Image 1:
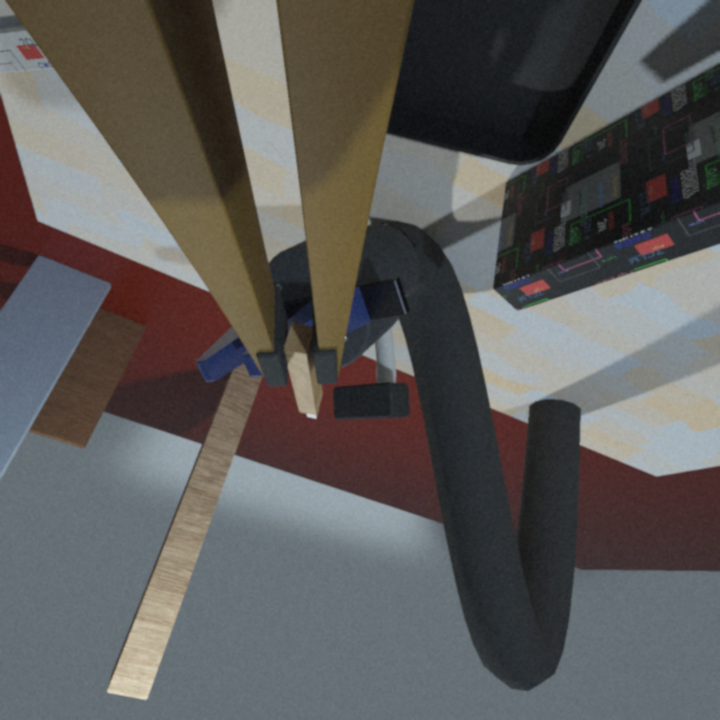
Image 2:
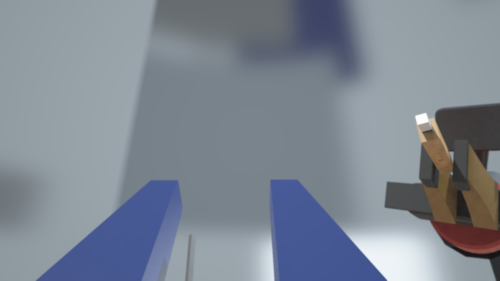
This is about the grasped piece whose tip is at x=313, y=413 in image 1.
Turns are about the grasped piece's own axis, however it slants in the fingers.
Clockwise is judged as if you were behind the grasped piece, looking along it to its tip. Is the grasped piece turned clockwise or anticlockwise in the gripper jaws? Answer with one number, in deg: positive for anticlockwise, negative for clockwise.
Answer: -16
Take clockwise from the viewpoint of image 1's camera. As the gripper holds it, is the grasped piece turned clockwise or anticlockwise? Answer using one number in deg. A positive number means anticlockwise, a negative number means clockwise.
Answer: -16
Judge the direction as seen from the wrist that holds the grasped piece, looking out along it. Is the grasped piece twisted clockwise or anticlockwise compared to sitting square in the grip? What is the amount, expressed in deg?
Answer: clockwise, 16 degrees
